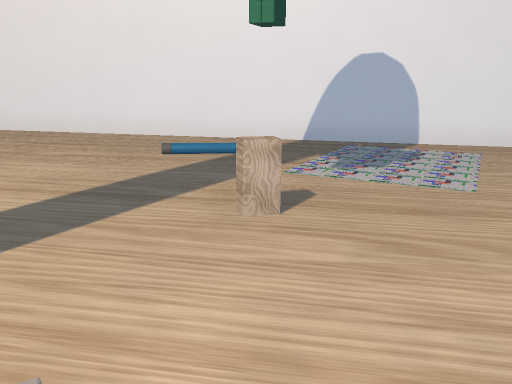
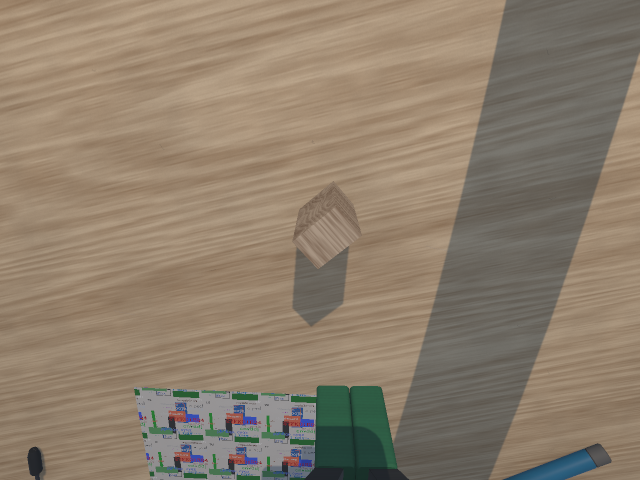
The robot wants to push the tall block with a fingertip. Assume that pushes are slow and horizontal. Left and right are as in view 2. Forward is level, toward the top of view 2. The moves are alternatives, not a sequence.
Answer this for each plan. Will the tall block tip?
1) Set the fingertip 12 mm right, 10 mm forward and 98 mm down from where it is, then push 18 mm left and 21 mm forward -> Yes
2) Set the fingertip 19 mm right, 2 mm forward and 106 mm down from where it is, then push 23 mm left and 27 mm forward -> Yes
